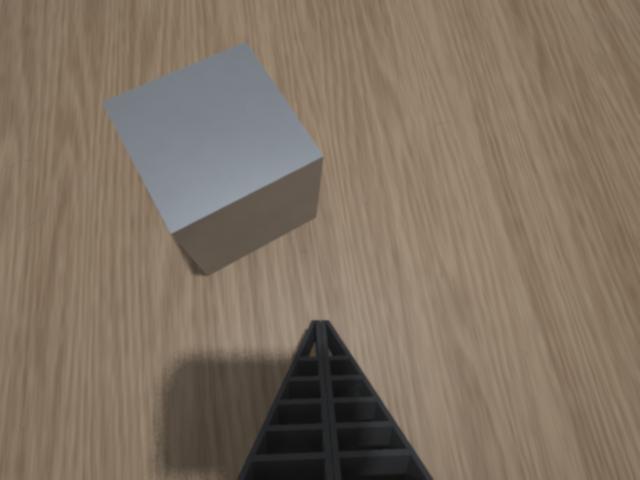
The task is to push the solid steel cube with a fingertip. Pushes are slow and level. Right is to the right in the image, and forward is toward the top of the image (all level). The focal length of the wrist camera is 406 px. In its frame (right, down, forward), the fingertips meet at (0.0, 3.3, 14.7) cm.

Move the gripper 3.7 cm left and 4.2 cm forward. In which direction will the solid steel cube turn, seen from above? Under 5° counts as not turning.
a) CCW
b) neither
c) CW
c

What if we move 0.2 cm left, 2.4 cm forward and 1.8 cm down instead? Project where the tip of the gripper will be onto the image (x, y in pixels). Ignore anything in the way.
(313, 276)

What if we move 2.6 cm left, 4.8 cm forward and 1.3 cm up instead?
(250, 191)

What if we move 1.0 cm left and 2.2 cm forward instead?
(293, 270)

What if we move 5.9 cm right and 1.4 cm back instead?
(485, 372)

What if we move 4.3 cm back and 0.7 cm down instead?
(318, 459)
